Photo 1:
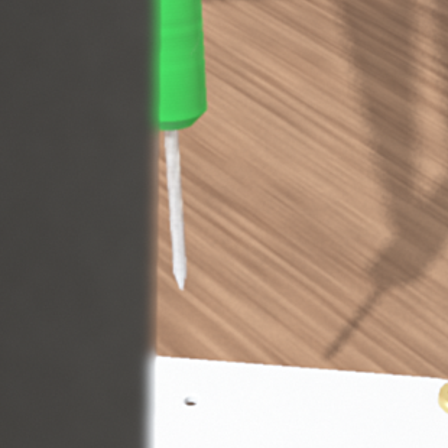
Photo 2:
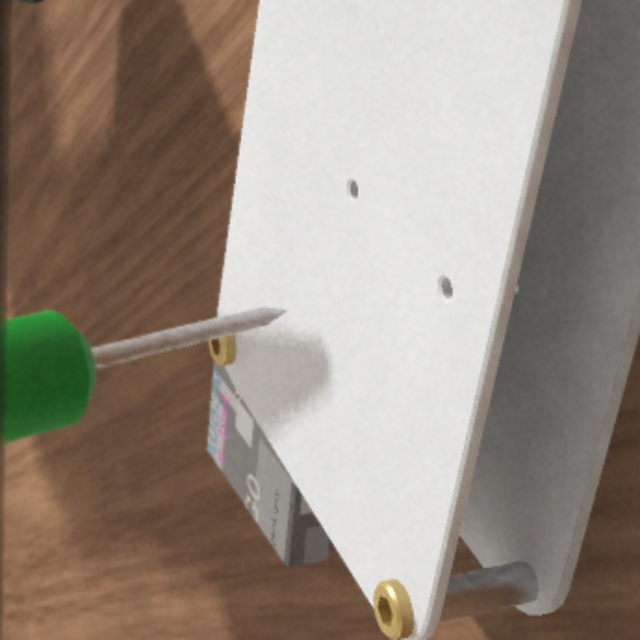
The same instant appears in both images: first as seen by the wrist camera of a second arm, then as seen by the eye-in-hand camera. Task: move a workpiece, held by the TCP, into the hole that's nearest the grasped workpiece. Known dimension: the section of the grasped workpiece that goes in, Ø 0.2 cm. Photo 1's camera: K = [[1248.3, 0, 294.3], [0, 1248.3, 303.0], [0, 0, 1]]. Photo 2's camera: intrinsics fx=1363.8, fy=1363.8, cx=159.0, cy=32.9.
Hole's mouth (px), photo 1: [190, 399]
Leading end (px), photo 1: [181, 289]
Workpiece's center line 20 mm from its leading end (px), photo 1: [173, 166]
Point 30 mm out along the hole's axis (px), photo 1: [187, 257]
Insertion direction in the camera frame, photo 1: [-0.04, 0.75, 0.66]
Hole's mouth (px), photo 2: [444, 288]
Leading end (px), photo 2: [285, 311]
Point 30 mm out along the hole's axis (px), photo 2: [201, 318]
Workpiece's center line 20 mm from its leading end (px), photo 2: [132, 349]
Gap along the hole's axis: 21.4 mm
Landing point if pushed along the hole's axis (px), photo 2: [458, 289]
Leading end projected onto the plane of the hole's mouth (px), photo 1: [184, 388]
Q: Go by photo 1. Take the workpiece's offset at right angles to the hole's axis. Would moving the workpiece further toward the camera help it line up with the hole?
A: Yes
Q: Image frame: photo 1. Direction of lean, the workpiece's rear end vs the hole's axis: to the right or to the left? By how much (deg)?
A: 2° left
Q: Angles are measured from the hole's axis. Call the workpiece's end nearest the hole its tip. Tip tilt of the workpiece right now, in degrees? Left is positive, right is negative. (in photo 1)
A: -2°
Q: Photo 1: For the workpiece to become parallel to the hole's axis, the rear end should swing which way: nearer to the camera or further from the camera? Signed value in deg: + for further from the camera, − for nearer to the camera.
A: -16
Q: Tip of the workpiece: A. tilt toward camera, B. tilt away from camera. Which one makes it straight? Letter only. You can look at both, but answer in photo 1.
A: B
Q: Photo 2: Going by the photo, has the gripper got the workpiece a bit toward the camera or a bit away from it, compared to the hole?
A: A bit toward the camera, 2.8 mm.
